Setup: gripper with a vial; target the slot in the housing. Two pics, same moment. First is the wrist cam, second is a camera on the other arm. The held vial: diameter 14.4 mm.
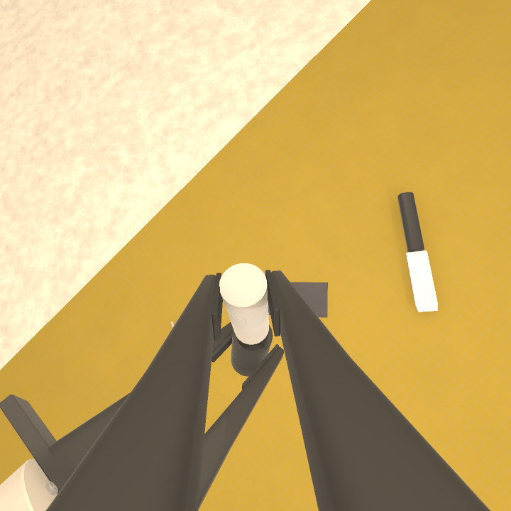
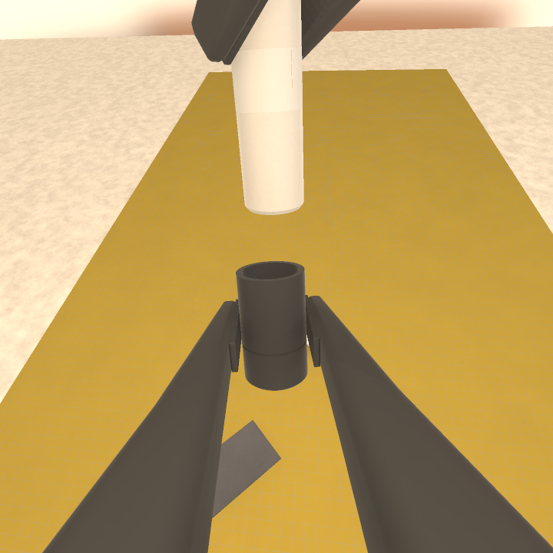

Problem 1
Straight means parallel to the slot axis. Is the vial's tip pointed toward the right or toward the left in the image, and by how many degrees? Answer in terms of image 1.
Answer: Toward the right, 6°

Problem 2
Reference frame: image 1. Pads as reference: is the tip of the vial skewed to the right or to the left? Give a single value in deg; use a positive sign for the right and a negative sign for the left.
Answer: 3

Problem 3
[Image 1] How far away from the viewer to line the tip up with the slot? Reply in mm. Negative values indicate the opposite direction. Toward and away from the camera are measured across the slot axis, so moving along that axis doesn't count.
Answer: 5

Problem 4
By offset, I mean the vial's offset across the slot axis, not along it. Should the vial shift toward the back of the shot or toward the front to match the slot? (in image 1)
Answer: Toward the back

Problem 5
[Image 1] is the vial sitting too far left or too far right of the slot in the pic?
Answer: too far left

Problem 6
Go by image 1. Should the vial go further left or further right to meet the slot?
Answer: right

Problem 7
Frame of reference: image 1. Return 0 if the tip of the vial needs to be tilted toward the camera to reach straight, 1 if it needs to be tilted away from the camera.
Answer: 0

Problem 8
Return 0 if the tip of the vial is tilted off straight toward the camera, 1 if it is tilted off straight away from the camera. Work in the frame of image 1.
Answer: 1
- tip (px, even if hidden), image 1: (251, 327)
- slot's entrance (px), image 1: (252, 334)
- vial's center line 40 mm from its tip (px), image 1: (243, 288)
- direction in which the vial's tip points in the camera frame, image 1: [0.05, 0.50, 0.87]
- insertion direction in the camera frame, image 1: [-0.08, 0.61, 0.79]
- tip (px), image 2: (274, 206)
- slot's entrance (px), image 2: (270, 270)
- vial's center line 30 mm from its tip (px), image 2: (266, 64)
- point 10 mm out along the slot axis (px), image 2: (268, 234)
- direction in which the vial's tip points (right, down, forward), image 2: [0.05, 0.88, 0.47]
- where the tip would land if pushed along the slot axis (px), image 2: (278, 275)
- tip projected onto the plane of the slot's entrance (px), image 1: (248, 344)

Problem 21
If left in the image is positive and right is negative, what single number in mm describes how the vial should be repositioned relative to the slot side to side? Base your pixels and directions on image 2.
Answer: +2 mm

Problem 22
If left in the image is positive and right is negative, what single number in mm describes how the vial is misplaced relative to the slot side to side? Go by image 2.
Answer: -2 mm
